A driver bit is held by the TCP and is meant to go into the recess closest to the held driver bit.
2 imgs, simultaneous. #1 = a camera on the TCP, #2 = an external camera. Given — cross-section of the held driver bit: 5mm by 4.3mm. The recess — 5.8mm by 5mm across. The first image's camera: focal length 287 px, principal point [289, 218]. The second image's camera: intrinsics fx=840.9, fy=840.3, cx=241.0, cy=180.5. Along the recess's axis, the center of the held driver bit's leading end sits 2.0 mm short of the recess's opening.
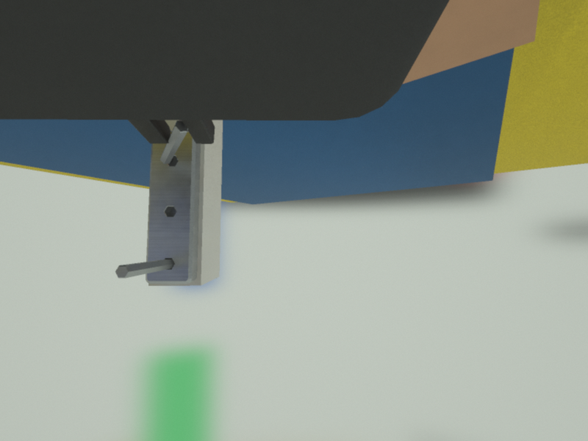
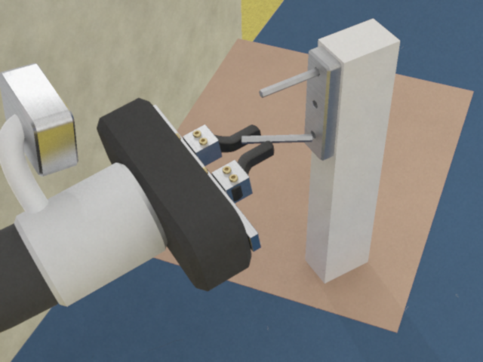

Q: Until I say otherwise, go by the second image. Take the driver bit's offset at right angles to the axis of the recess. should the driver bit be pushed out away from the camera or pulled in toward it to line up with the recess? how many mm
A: pushed out away from the camera, 1.5 mm
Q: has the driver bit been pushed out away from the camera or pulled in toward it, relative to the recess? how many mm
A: pulled in toward the camera, 1.5 mm
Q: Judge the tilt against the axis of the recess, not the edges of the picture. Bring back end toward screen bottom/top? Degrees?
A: Toward screen bottom, 21°
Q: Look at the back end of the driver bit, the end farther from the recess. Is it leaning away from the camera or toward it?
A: Away
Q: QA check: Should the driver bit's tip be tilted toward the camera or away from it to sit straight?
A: The tip should be tilted 21° away from the camera.
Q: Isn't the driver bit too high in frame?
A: No
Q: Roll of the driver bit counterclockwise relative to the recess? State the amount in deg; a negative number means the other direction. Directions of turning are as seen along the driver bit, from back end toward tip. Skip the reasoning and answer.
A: 15
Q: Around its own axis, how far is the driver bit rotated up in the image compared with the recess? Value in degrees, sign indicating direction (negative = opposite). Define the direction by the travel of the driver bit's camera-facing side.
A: 15
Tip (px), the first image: [165, 159]
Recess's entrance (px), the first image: [172, 160]
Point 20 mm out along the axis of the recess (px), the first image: [153, 146]
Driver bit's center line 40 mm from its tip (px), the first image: [180, 130]
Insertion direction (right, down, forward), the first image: [-0.01, 0.09, 1.00]
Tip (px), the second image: [312, 138]
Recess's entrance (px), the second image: [313, 134]
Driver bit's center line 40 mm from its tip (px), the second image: [248, 140]
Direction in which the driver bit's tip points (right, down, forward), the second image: [1.00, -0.03, -0.01]
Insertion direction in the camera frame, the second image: [0.86, -0.37, 0.34]
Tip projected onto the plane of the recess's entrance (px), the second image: [315, 136]
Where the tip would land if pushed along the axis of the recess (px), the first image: [167, 160]
